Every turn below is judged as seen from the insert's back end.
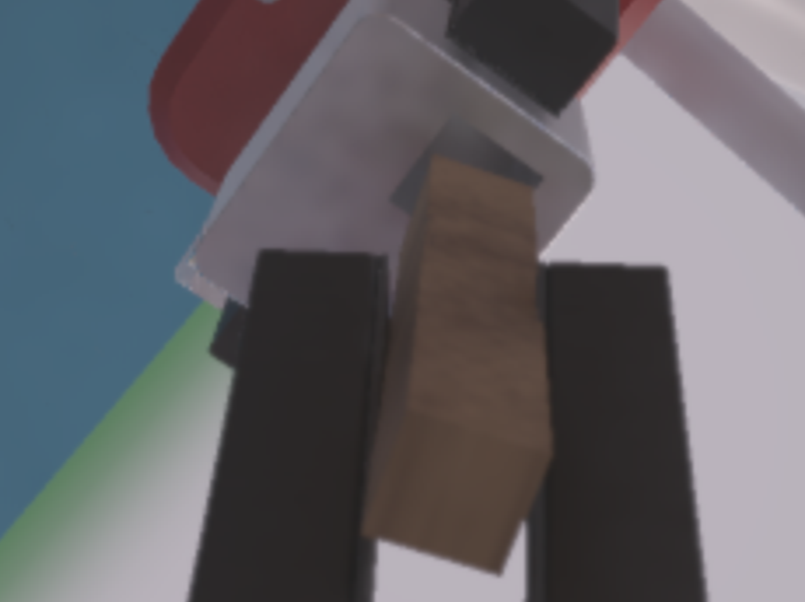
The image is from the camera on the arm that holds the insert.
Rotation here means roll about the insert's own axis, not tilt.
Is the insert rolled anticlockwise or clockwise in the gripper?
Clockwise
